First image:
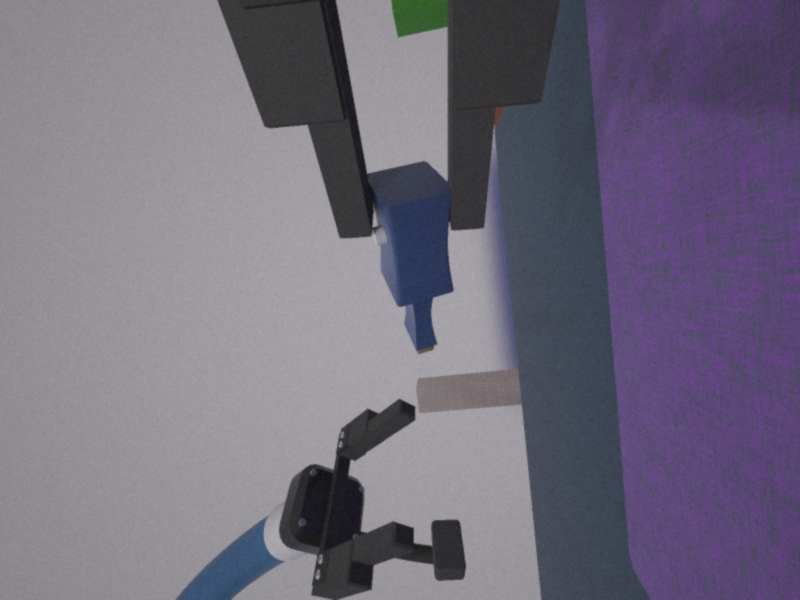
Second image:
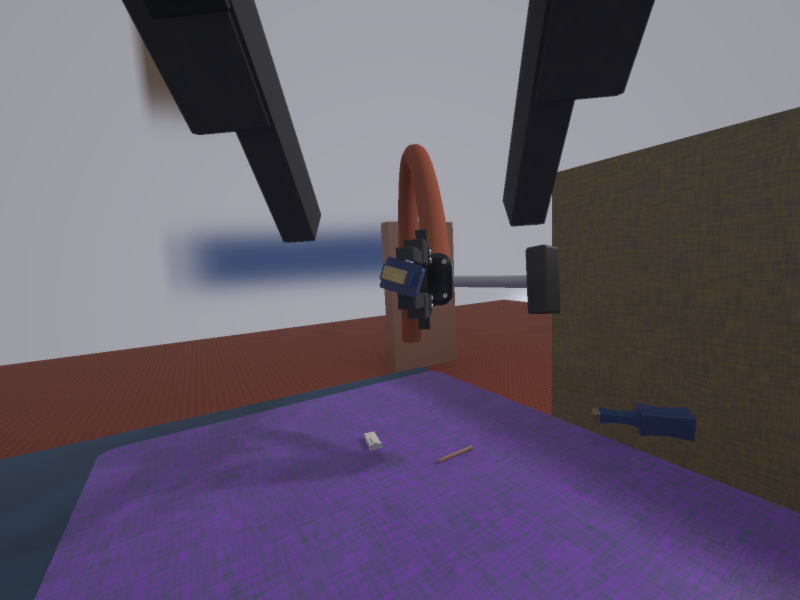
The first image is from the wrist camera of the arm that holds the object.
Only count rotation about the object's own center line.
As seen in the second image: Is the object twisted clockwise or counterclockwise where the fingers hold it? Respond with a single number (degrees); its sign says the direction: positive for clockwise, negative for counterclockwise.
19

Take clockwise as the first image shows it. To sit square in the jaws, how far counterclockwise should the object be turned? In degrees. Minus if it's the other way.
-19

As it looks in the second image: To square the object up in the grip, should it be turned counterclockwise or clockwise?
Counterclockwise

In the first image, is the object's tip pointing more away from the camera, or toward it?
Away

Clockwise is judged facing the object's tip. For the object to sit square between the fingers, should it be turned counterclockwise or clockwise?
Counterclockwise
